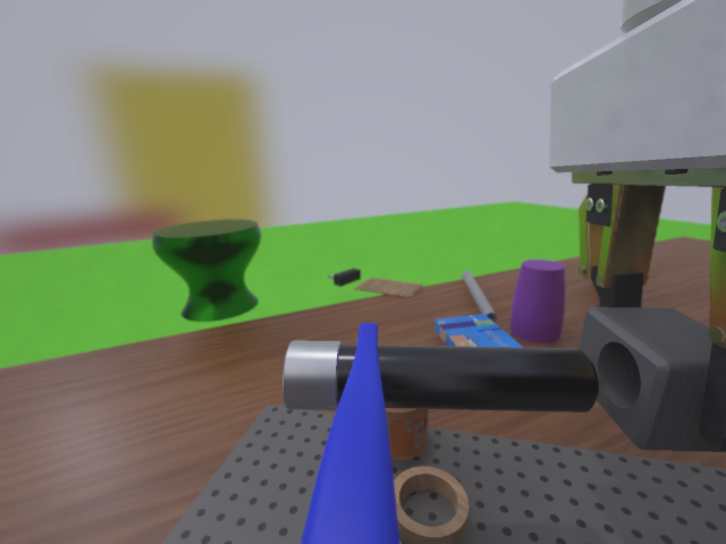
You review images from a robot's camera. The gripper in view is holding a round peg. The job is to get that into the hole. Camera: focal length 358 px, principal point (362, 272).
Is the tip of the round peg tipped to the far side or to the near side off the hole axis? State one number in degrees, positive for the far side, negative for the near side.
-0.1
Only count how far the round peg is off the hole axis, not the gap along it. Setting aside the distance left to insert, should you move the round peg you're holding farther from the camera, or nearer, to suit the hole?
Nearer
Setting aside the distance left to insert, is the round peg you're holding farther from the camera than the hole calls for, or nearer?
Farther
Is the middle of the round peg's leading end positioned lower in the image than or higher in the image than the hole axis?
Lower
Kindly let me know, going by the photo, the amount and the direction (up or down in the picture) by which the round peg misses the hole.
Down, 2.2 mm
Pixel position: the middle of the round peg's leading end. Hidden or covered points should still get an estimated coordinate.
(583, 379)
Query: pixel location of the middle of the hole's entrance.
(617, 374)
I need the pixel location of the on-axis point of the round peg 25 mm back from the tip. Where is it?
(514, 378)
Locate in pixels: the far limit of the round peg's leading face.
(570, 379)
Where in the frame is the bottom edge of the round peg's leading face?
(587, 406)
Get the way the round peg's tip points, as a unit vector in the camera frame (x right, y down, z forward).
[1.00, 0.01, -0.04]
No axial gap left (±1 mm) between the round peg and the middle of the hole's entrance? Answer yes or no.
No
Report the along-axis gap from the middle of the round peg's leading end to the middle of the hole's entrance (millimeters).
11.5 mm
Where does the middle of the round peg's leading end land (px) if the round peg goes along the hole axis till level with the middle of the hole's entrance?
(615, 380)
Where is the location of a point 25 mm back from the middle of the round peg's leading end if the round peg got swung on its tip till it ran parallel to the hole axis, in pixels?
(514, 378)
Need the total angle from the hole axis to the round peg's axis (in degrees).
0.2°
